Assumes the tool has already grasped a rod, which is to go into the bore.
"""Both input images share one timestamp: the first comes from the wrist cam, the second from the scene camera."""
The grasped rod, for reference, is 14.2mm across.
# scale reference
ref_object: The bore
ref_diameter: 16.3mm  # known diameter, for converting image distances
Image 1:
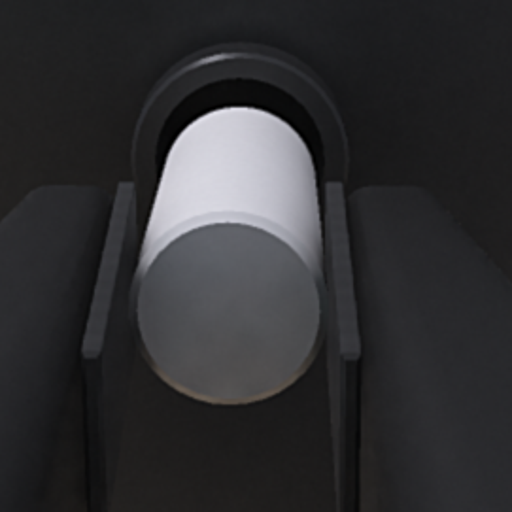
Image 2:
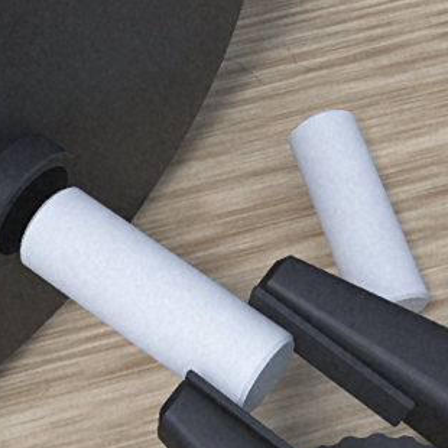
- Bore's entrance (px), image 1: (239, 160)
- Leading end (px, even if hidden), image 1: (239, 180)
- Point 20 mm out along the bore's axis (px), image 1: (235, 221)
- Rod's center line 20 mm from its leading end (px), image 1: (234, 233)
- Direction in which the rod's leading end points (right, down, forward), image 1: [0.05, -0.15, 0.99]
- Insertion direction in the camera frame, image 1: [0.05, -0.19, 0.98]
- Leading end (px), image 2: (49, 224)
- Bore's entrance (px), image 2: (33, 210)
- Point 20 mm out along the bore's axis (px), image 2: (134, 284)
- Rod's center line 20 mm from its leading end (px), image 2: (150, 295)
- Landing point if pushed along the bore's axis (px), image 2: (34, 213)
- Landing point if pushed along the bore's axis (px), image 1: (239, 171)
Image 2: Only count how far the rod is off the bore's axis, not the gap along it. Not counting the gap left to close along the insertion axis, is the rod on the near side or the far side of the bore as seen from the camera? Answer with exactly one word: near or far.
far
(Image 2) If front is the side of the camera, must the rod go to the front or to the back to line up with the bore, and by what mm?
To the front, 1 mm.
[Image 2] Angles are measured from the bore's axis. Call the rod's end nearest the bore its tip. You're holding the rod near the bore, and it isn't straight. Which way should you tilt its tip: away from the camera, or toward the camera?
toward
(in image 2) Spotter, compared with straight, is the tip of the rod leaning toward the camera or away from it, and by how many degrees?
Away from the camera, 3°
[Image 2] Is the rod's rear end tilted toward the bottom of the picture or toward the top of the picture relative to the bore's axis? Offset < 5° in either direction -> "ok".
ok
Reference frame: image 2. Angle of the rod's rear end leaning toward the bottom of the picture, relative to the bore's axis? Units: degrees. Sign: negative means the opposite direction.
-1
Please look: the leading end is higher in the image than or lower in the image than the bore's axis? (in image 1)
Lower
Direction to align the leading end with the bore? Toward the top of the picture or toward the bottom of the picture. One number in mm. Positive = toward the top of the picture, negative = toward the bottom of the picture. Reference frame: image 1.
+1
